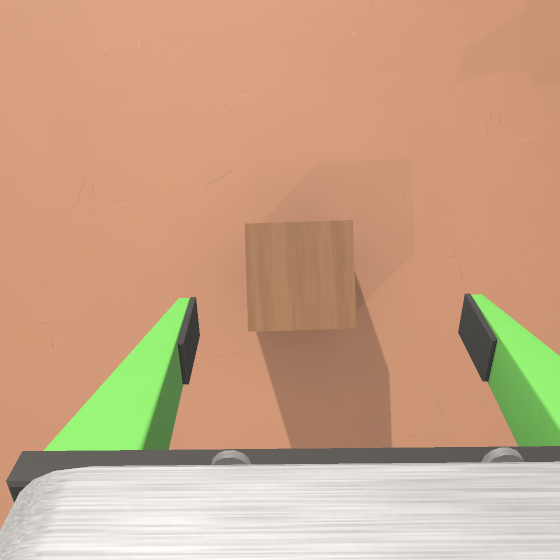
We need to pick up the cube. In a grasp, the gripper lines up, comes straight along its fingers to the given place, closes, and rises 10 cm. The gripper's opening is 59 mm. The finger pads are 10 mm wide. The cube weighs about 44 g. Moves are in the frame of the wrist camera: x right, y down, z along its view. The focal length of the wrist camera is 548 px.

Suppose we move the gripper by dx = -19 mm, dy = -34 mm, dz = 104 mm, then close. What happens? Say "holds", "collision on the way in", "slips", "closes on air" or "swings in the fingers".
collision on the way in

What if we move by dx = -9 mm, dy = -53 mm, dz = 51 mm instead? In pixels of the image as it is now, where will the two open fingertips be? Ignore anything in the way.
(193, 138) and (378, 135)

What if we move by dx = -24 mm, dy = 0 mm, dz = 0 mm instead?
(89, 316) and (352, 313)

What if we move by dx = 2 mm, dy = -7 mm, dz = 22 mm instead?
(218, 284) and (440, 281)
